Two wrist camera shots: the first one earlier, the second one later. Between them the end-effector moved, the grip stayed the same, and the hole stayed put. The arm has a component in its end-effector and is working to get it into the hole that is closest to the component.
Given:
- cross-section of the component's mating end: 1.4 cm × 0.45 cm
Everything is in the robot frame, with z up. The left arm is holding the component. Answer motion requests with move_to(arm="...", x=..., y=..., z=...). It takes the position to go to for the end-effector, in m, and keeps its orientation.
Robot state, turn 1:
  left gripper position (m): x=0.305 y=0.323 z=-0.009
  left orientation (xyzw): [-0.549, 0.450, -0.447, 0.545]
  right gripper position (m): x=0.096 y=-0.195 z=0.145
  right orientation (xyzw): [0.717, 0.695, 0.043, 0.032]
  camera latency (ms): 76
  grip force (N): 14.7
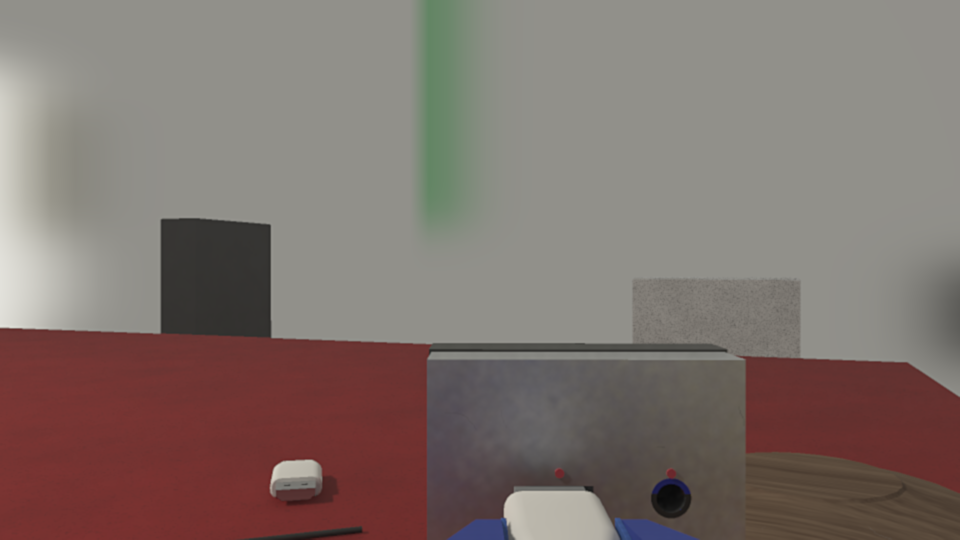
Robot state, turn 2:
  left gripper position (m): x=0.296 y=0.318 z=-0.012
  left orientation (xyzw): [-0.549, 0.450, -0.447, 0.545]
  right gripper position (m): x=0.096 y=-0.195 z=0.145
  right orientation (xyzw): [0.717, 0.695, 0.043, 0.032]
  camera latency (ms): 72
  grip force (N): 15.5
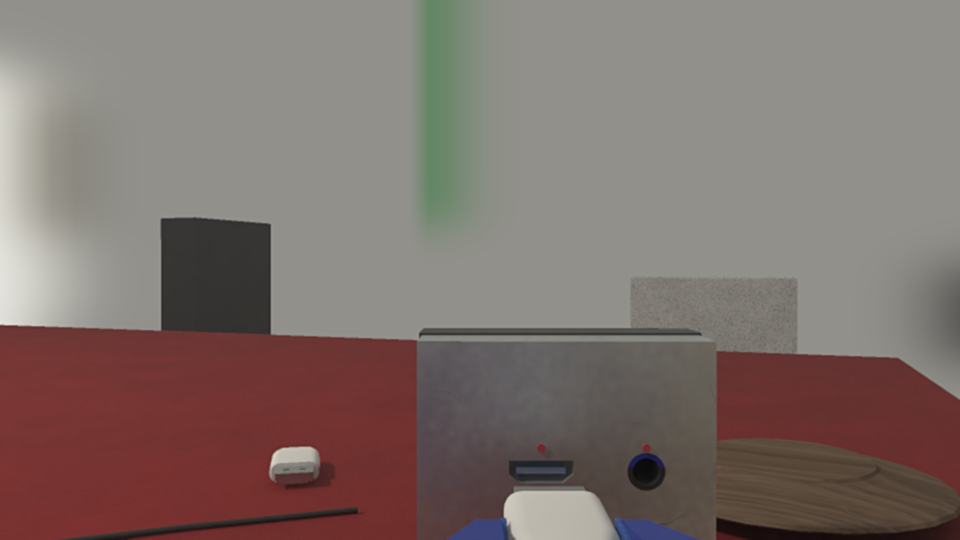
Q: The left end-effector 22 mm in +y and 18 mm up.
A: move_to(arm="left", x=0.296, y=0.340, z=0.006)
